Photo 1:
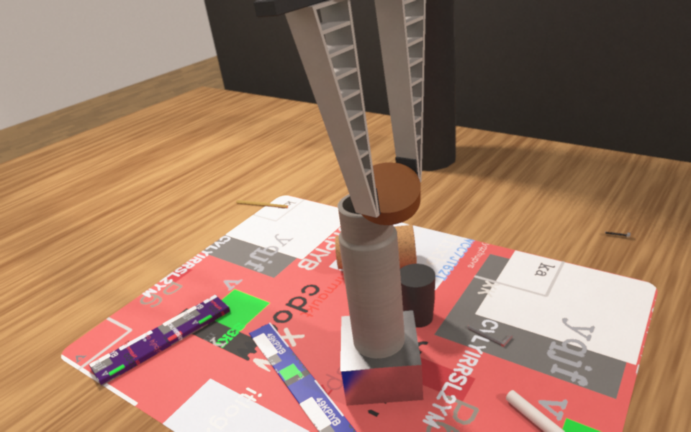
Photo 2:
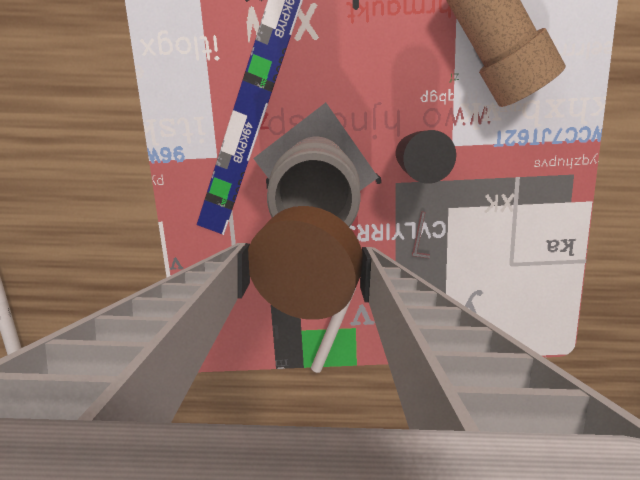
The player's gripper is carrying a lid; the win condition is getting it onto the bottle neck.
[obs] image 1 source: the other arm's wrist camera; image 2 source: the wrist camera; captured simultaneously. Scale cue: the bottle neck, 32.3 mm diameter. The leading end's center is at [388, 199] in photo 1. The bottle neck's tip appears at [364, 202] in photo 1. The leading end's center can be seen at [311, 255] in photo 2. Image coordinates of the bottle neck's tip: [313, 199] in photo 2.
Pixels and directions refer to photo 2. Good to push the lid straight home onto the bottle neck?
No. Tilt the lid's tail end 17° right and 12° toward the top of the picture, pivoting on its leading end. Shift the lid 1 mm right and 18 mm toward the top of the picture. Then slide it straight on.
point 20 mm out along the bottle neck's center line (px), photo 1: [360, 172]
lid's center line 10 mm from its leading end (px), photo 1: [387, 188]
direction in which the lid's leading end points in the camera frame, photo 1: [0.11, 0.61, 0.79]
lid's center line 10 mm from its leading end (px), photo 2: [301, 270]
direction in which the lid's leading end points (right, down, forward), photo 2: [0.30, -0.45, 0.84]
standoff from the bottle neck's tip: 7 mm
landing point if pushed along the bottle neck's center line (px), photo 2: [311, 249]
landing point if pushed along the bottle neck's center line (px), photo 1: [389, 210]
